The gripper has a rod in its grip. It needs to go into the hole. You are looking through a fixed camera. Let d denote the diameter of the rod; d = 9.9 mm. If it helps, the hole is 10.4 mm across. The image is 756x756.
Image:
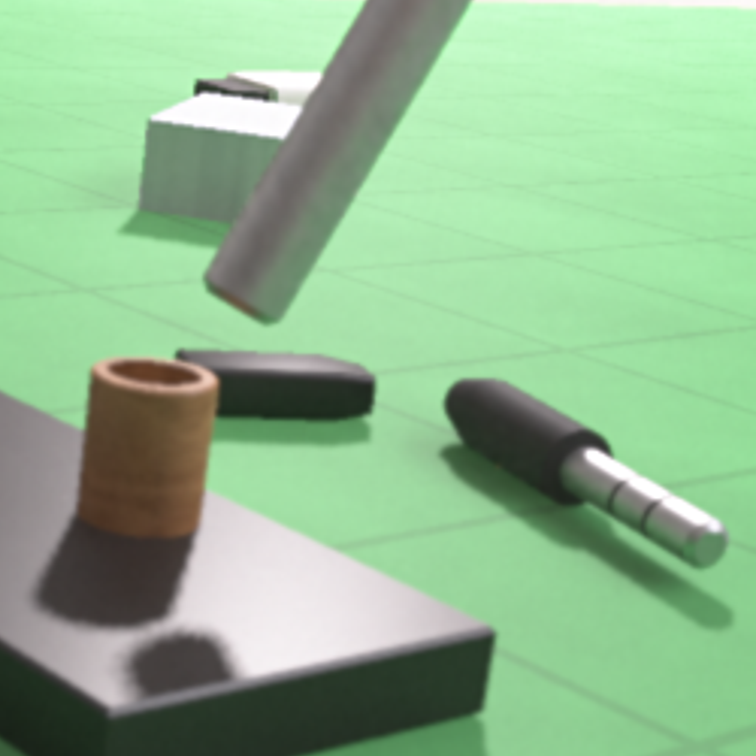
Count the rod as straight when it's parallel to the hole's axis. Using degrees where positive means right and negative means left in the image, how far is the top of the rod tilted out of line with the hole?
24°
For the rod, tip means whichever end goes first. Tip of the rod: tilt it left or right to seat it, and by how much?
Right by 24°
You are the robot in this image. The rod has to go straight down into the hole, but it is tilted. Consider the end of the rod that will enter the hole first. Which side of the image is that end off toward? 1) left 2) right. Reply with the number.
1
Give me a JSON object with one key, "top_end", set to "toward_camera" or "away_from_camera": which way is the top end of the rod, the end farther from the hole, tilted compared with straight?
{"top_end": "away_from_camera"}
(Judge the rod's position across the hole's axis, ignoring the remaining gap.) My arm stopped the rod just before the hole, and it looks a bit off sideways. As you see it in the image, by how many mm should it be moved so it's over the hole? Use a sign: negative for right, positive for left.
+7.8 mm
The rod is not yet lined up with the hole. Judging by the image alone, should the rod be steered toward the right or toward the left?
Toward the left
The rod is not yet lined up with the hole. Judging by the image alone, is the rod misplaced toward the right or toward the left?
Toward the right
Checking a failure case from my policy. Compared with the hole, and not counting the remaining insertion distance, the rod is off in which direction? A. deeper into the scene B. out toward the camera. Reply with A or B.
A
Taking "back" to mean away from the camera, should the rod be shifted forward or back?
forward
